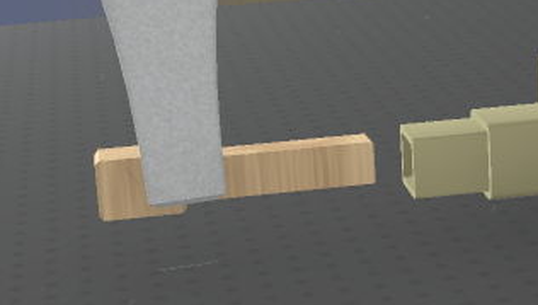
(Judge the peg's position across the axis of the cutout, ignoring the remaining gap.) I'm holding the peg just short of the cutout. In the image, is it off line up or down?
up

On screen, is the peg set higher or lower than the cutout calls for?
higher
